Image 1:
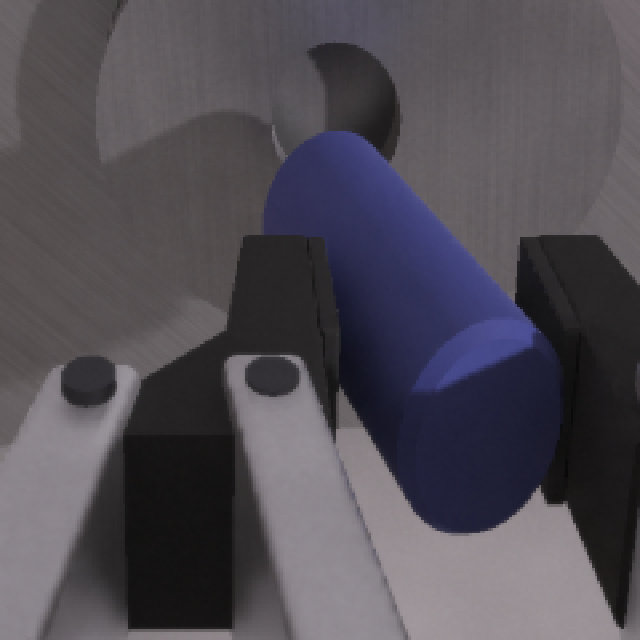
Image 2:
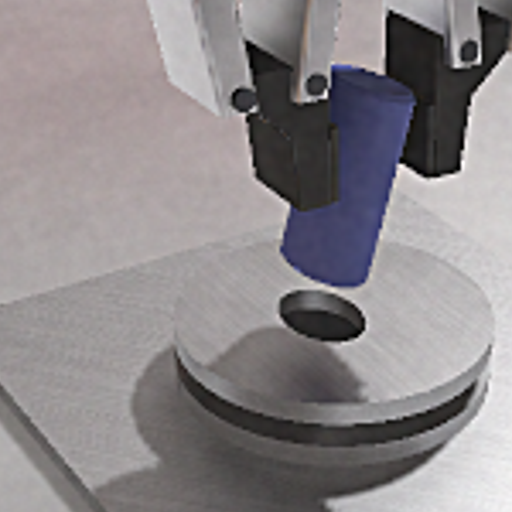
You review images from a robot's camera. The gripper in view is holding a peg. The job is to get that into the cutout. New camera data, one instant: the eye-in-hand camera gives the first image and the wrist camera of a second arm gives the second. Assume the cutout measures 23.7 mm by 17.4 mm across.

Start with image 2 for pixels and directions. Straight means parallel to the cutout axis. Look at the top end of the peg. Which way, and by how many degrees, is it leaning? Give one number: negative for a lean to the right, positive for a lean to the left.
-12°

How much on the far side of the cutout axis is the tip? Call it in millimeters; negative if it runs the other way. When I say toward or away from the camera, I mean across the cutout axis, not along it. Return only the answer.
-5.2

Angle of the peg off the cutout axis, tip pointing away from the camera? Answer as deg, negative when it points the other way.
-11

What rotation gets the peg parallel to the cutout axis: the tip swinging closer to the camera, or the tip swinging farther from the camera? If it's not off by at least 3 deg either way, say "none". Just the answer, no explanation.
farther

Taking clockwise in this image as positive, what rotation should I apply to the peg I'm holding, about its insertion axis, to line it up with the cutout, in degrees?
-4°

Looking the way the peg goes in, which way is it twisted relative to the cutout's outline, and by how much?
Clockwise, 4°
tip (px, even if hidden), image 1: [325, 212]
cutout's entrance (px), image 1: [336, 122]
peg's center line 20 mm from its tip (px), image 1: [392, 305]
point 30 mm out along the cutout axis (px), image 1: [364, 256]
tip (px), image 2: [322, 268]
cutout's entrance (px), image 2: [321, 315]
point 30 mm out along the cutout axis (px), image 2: [324, 192]
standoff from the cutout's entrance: 14.8 mm
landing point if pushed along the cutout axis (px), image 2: [320, 327]
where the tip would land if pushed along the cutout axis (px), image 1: [314, 151]

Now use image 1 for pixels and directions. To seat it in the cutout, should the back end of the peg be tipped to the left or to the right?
left

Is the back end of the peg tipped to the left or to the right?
right
